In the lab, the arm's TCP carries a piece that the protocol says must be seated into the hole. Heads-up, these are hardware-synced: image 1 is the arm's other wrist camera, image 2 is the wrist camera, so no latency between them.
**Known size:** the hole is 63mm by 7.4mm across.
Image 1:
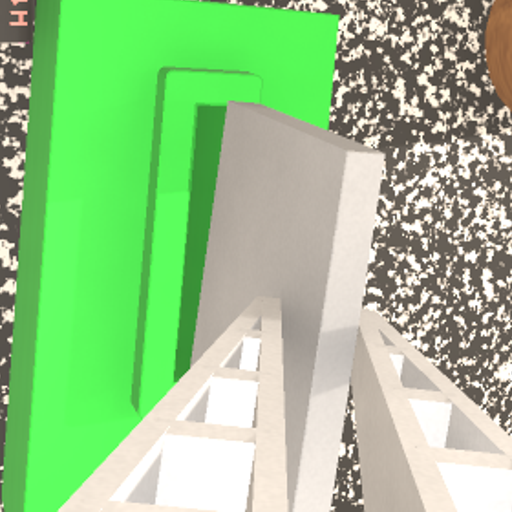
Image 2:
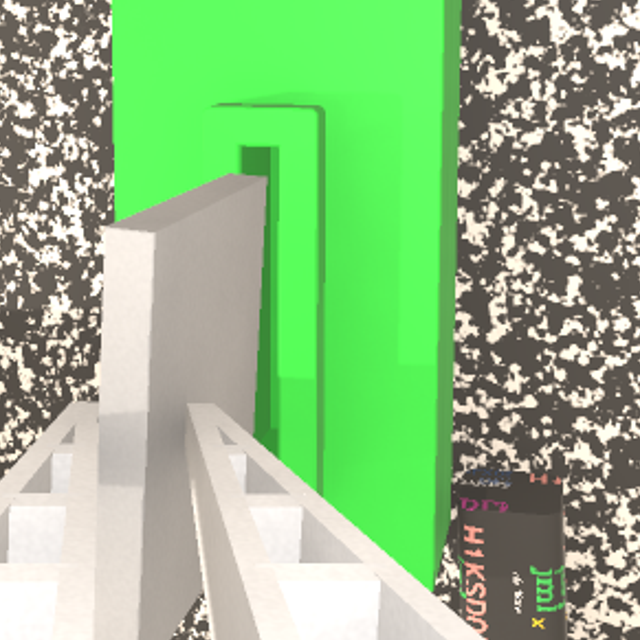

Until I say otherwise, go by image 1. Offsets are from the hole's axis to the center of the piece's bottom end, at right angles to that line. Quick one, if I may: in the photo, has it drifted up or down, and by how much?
Up, 3.1 mm

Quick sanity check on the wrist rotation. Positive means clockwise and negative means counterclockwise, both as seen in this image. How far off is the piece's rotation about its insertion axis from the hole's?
2.9°

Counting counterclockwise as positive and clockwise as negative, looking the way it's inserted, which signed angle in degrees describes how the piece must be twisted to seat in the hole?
2.9°

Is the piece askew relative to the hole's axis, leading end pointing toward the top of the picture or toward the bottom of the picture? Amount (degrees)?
0.6 degrees up

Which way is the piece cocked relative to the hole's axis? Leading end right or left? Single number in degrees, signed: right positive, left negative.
0.2
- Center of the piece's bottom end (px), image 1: [222, 248]
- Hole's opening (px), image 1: [201, 245]
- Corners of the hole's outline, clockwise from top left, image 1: [197, 105], [229, 106], [205, 379], [173, 384]
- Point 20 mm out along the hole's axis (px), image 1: [233, 273]
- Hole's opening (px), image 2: [258, 311]
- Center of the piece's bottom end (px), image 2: [239, 347]
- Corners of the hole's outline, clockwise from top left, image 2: [239, 146], [277, 147], [277, 473], [240, 468]
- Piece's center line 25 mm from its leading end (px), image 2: [192, 394]
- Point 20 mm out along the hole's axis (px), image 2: [226, 342]
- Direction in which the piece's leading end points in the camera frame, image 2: [0.33, -0.10, 0.94]
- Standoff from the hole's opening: 12.7 mm
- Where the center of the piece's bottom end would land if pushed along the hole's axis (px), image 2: [259, 327]
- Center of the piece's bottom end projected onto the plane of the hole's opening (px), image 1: [202, 232]
